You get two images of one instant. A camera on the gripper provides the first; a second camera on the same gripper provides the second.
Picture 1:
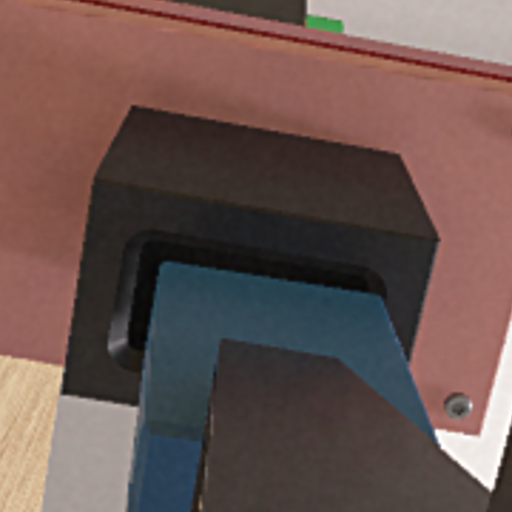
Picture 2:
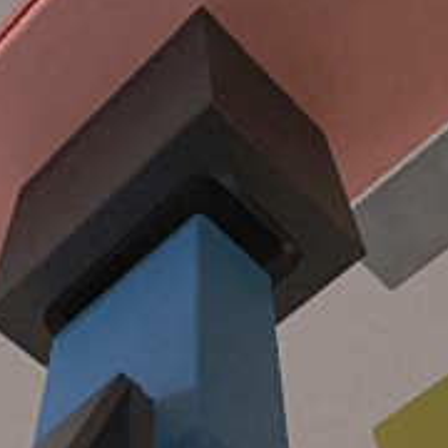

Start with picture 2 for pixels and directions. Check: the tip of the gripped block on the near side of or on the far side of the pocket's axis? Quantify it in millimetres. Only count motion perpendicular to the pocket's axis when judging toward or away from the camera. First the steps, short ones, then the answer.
Picture 2: tip at (159, 306), pocket at (169, 288)
Picture 1: tip at (262, 327), pocket at (246, 319)
Let g be the gap along the axis, d the offset away from picture 2's camera, and s the offset to the right in picture 2
s ≈ -1.2 mm
In picture 2 it looks 2.4 mm out along the axis: 0.5 g + 0.87 d + 0.01 s = 2.4
In picture 1 it looks 0.8 mm out along the axis: 0.39 g - 0.54 d - 0.75 s = 0.8
Solving: g = 2.0 mm, d = 1.6 mm
Final answer: 1.6 mm to the far side
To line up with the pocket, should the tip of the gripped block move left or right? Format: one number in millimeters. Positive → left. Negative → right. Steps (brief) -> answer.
Tip at (159, 306), pocket at (169, 288)
Gap along the axis ≈ 2.0 mm
Pushed straight in, it lands at (159, 298)
Its miss has a component of 9.4 px left
Scale that way ≈ 7.58 px/mm
Offset = 9.4 / 7.58 = 1.2 mm
Final answer: -1.2
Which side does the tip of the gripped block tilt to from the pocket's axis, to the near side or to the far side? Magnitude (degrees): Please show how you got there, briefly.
If it were straight, the gripped block would be seen about 31° from end-on
It's seen about 33° from end-on
Its back end leans 33 - 31 = 2° to the far side, so its tip points to the near side
Final answer: 2 degrees to the near side
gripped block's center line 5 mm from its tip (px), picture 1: (264, 343)
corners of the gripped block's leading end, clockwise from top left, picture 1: (167, 266), (373, 298), (354, 385), (151, 355)
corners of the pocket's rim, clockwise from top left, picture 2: (53, 319), (209, 177), (291, 255), (134, 384)
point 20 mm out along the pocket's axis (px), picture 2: (169, 375)
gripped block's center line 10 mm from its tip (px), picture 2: (157, 351)
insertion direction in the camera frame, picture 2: [0.01, -0.56, 0.83]
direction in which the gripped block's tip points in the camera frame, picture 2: [0.04, -0.59, 0.81]
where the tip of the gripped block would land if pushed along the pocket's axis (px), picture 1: (262, 320)
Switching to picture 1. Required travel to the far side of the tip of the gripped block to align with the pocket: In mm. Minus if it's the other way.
-0.1
